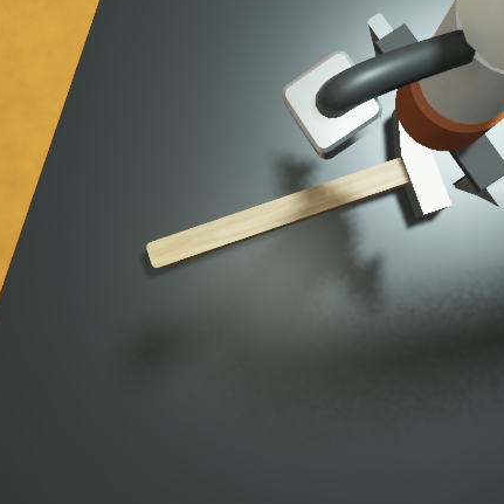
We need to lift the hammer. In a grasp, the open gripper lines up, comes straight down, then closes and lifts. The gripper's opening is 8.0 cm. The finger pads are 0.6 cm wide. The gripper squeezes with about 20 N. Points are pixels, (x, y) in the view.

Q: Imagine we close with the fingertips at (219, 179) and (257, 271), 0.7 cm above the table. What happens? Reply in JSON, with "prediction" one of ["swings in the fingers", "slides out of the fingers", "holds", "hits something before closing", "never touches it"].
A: {"prediction": "swings in the fingers"}
